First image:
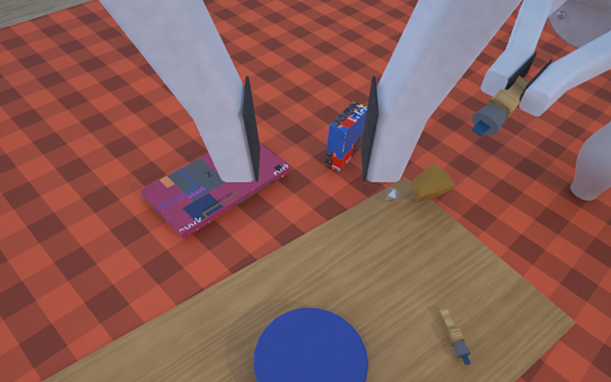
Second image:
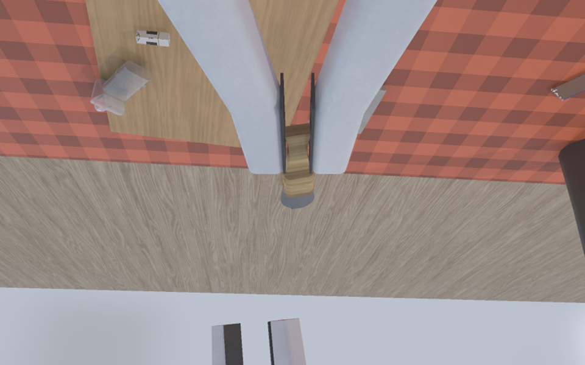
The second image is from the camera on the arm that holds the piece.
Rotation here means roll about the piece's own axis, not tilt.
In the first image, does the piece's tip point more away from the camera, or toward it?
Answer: toward
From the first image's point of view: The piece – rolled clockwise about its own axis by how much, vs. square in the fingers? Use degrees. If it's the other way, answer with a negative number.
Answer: 10.4
